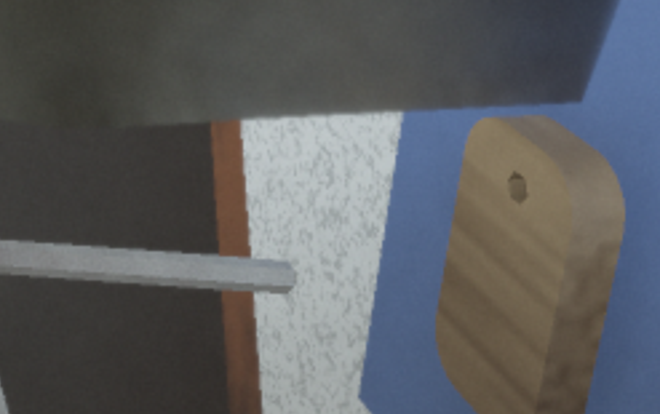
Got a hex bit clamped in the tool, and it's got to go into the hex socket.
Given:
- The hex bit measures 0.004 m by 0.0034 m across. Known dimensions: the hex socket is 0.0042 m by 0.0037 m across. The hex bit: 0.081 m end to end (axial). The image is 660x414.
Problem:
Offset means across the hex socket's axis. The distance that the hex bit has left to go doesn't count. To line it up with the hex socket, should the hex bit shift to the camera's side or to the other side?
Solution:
the other side
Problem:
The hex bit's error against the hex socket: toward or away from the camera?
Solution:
Toward
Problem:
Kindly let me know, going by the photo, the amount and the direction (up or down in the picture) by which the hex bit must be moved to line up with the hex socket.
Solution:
Up, 9 mm
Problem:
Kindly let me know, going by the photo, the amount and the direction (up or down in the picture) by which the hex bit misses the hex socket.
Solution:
Down, 9 mm
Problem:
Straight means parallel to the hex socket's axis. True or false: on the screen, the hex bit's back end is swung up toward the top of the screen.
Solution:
True
